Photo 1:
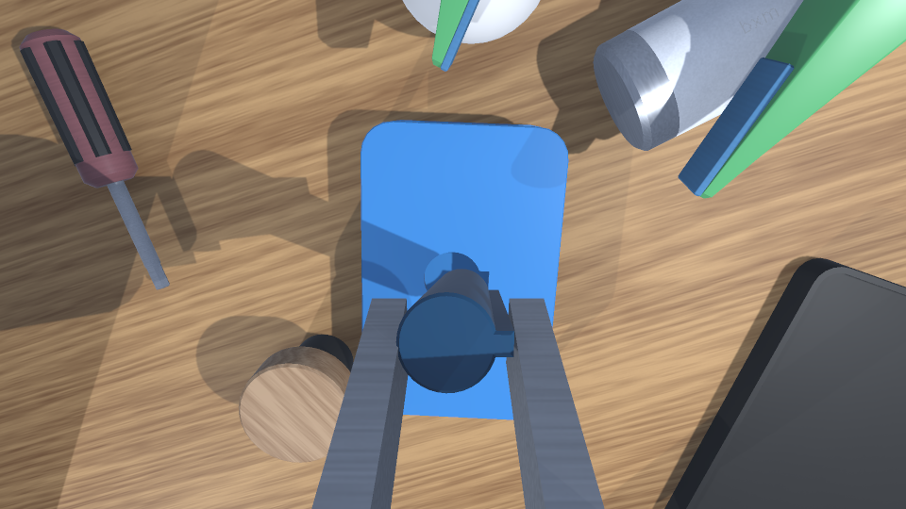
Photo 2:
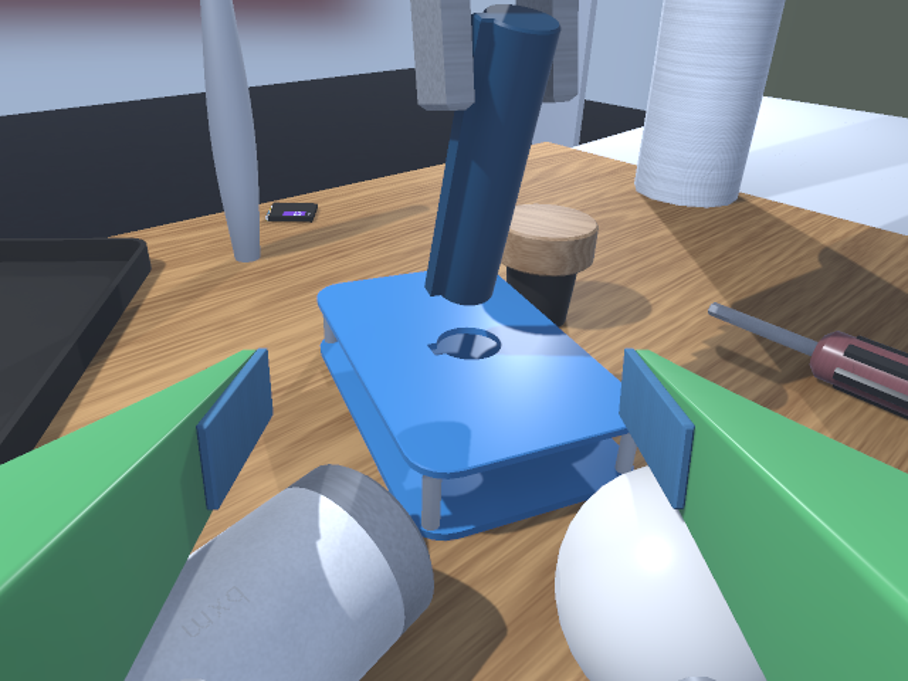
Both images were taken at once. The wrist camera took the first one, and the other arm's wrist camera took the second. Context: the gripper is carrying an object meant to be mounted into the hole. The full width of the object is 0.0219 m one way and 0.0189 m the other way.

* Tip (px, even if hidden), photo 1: [461, 296]
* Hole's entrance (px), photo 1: [452, 279]
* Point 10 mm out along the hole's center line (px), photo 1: [451, 288]
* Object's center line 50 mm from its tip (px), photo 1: [454, 318]
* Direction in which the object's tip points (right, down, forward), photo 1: [0.05, -0.03, 1.00]
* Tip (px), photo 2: [463, 287]
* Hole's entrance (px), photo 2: [469, 342]
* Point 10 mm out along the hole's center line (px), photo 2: [470, 316]
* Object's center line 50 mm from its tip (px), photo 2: [495, 139]
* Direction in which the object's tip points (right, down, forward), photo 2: [-0.16, 0.73, 0.66]
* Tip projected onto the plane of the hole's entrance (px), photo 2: [460, 346]
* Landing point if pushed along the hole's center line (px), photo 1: [462, 277]

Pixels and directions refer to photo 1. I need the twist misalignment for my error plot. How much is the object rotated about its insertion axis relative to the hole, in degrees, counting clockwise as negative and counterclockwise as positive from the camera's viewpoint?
2.3°

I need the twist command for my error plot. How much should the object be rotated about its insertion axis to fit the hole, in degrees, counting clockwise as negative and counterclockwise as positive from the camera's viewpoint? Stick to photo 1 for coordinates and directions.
-2.3°

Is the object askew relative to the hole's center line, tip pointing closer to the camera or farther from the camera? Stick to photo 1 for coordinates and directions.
Farther

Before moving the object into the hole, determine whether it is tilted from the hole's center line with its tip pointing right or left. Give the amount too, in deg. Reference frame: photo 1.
Right, 2.2 degrees

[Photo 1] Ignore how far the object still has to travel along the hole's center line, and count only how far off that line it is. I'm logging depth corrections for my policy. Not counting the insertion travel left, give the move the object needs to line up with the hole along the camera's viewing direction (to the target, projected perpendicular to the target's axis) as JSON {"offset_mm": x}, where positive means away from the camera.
{"offset_mm": 1.2}

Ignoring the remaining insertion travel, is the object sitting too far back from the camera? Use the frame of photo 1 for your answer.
No.

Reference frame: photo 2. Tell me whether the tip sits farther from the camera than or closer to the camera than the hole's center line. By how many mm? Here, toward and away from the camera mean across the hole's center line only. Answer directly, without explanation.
Closer, 2.6 mm

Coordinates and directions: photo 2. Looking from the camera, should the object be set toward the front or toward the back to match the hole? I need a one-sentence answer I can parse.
It should be set toward the back.
